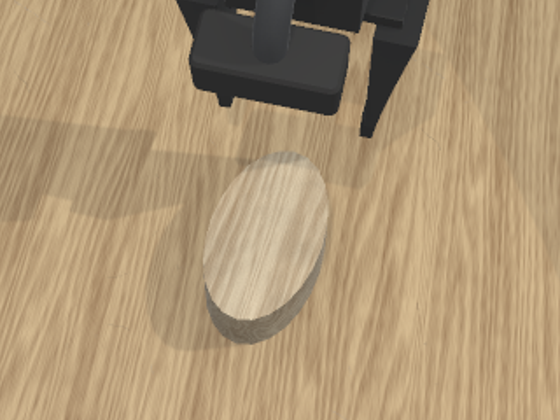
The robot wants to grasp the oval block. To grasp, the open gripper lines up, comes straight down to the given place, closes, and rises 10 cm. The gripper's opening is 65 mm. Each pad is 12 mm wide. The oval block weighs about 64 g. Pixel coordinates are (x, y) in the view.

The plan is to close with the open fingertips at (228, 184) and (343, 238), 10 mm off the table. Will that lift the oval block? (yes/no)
yes
